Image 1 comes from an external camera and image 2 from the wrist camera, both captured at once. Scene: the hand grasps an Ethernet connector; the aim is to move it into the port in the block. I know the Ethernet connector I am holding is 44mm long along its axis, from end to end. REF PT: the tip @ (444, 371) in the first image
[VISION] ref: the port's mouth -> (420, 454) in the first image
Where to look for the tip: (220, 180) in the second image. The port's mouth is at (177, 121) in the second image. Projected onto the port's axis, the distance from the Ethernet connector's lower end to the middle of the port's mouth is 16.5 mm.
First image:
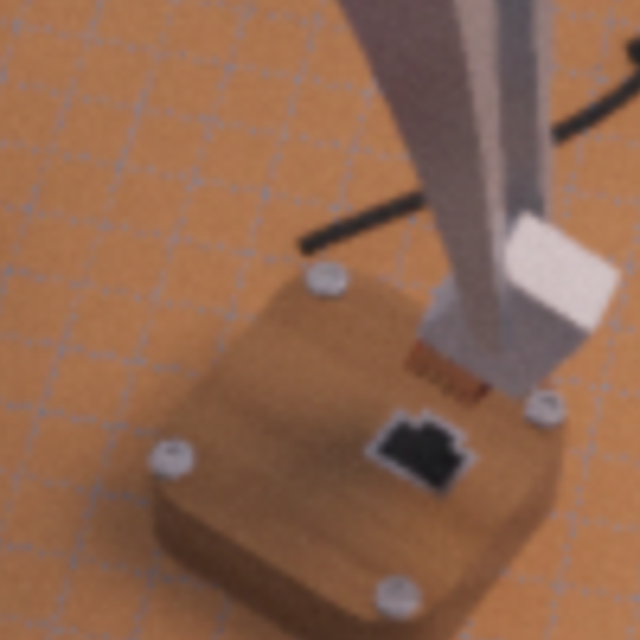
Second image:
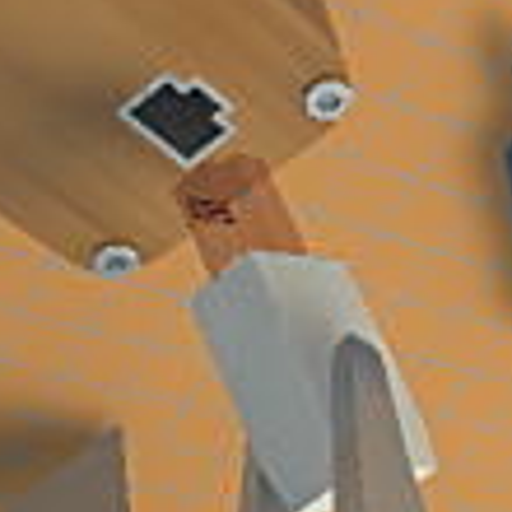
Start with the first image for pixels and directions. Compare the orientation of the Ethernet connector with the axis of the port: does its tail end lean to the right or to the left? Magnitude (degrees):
right, 20°
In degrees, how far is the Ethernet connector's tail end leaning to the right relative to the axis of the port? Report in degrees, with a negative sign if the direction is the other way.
+20
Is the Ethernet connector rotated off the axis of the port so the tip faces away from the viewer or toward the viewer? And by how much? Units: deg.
away, 13°
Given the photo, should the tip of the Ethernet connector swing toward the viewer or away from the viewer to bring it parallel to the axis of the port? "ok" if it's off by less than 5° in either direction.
toward
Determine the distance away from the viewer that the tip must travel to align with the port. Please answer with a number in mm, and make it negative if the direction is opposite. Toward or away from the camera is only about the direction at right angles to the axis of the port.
-4.0
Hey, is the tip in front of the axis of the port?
no
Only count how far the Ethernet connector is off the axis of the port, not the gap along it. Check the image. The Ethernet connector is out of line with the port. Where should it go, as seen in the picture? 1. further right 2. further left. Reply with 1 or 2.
2
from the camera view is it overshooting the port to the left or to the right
to the right
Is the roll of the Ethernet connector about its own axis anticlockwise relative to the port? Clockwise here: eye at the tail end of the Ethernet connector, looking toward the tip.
yes
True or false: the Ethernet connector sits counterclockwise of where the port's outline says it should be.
True.
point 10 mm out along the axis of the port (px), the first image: (423, 417)
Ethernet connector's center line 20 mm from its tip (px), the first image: (494, 327)
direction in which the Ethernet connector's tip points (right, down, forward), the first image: [-0.38, 0.48, 0.79]
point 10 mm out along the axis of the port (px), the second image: (185, 168)
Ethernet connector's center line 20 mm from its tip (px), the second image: (282, 313)
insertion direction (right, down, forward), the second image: [-0.19, -0.67, 0.72]
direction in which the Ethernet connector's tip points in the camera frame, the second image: [-0.41, -0.82, 0.40]
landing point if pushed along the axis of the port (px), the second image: (204, 101)
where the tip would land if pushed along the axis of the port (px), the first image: (439, 433)
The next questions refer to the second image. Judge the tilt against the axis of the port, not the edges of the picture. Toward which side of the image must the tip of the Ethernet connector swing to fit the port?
Right
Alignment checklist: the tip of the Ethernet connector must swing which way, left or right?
right
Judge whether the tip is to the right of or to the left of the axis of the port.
right
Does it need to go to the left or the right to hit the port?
left
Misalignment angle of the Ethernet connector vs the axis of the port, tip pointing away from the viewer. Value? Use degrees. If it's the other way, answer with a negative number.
-20
